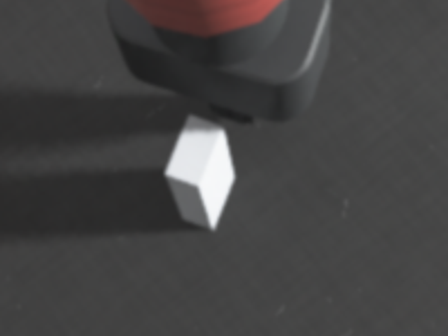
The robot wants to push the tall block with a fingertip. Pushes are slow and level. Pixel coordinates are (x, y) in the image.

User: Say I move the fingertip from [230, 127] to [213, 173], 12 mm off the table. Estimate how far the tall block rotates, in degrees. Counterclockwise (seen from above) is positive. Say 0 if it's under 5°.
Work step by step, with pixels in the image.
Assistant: In the image, it goes mostly down.
The center of mass is at [201, 175]. Projected to the push's height, it's at [206, 191].
The push's line passes through the center of mass.
Pushing down, through the center of mass, slides it with almost no turn.
Answer: 0
